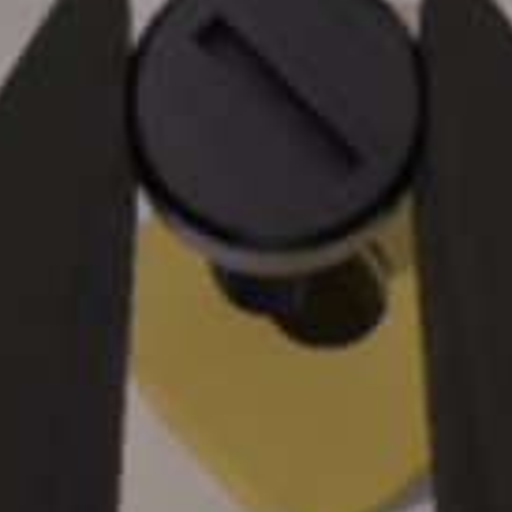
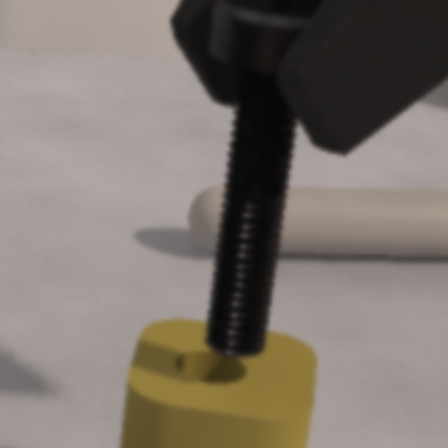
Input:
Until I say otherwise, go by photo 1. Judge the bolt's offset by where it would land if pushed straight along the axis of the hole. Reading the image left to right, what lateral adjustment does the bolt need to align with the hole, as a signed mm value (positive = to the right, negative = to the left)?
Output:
+4 mm

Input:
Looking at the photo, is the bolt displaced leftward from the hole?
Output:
Yes
